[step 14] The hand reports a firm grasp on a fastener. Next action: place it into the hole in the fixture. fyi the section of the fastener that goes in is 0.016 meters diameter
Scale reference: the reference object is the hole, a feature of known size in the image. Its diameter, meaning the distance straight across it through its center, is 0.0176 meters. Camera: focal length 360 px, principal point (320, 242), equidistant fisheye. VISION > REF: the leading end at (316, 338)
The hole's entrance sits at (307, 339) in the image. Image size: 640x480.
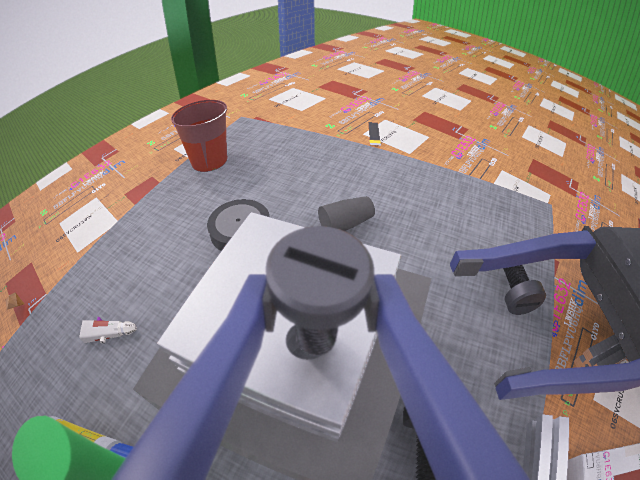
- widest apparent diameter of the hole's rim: 45 px
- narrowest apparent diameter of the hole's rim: 39 px
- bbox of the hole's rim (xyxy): [285, 320, 330, 359]
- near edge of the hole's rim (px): (308, 359)
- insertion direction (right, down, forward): [0.00, 0.68, 0.74]
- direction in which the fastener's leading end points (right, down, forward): [-0.04, 0.64, 0.77]
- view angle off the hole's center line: 27°
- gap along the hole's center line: 2.3 mm
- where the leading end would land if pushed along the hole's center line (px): (316, 340)
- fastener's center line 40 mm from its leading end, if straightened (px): (314, 275)
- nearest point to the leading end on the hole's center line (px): (307, 336)
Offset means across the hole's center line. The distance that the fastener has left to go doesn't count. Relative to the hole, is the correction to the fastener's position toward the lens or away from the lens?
Away from the lens
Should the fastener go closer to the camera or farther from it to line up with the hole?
Farther
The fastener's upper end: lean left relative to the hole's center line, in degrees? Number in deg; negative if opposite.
-2
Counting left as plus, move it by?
3.3 mm
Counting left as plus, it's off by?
-3.3 mm
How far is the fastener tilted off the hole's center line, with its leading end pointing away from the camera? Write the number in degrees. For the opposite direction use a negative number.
3
